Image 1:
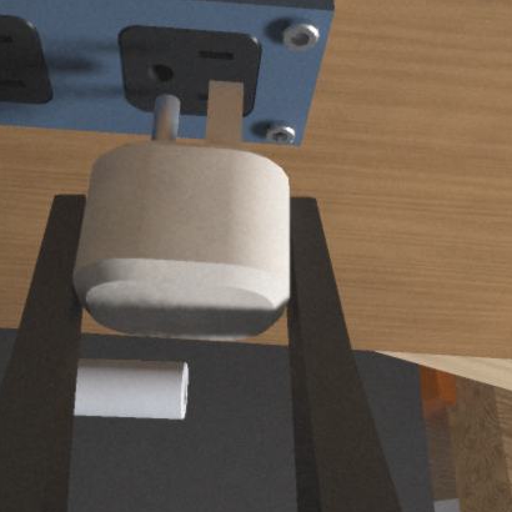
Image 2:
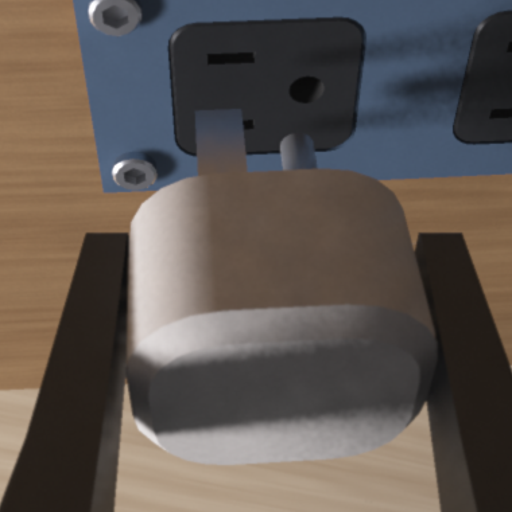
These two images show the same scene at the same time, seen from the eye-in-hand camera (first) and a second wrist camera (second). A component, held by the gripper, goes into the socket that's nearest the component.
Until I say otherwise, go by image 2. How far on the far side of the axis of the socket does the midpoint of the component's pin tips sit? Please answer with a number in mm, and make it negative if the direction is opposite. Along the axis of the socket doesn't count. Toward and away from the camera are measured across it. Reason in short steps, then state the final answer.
Image 2: tip at (255, 145), socket at (266, 91)
Image 1: tip at (198, 102), socket at (189, 75)
Let g be the gap along the axis, d the offset away from image 2's camera, and s the offset to the right in image 2
s ≈ -2.5 mm
In image 2 it looks 7.3 mm out along the axis: 0.65 g + 0.76 d + 0.01 s = 7.3
In image 1 it looks 4.9 mm out along the axis: 0.74 g - 0.66 d + 0.11 s = 4.9
Solving: g = 8.8 mm, d = 2.1 mm
Answer: 2.1
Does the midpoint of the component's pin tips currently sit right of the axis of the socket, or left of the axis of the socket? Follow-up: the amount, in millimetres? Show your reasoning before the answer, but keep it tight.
Tip at (255, 145), socket at (266, 91)
Gap along the axis ≈ 8.8 mm
Pushed straight in, it lands at (250, 104)
Its miss has a component of 17.1 px left
Scale that way ≈ 6.8 px/mm
Offset = 17.1 / 6.8 = 2.5 mm
Answer: Left, 2.5 mm
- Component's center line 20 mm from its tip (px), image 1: (191, 190)
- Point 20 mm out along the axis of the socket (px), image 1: (181, 155)
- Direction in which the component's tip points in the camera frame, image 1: [0.04, -0.86, 0.51]
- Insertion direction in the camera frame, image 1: [0.04, -0.85, 0.53]
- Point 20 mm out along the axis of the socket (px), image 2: (278, 189)
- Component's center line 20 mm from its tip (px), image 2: (266, 250)
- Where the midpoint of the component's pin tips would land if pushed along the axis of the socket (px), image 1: (201, 68)
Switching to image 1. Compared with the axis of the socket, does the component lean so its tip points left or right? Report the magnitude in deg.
0°
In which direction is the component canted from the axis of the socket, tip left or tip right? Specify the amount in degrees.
0°
